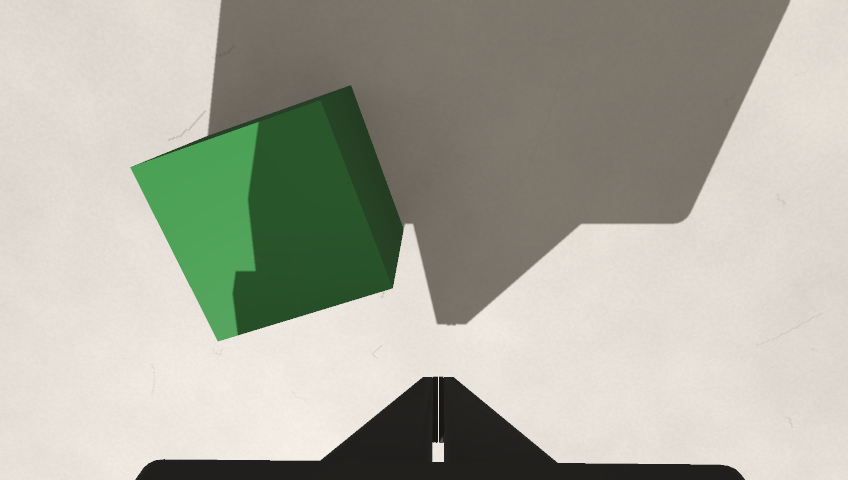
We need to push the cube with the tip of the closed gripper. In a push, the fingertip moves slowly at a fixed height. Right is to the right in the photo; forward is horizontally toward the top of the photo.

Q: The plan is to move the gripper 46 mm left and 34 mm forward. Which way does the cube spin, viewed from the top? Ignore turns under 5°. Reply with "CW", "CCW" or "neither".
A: CW
